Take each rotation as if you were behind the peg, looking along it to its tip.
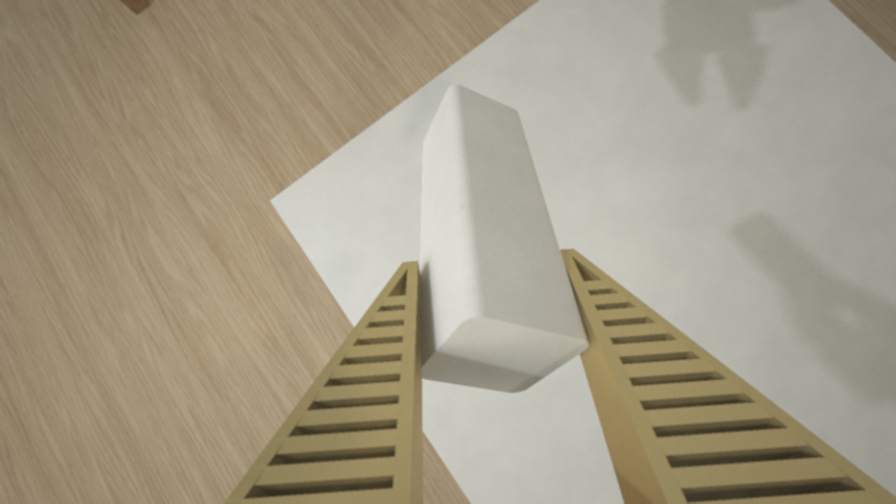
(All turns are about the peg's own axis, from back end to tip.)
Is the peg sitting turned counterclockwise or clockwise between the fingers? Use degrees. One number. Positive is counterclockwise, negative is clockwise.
-28
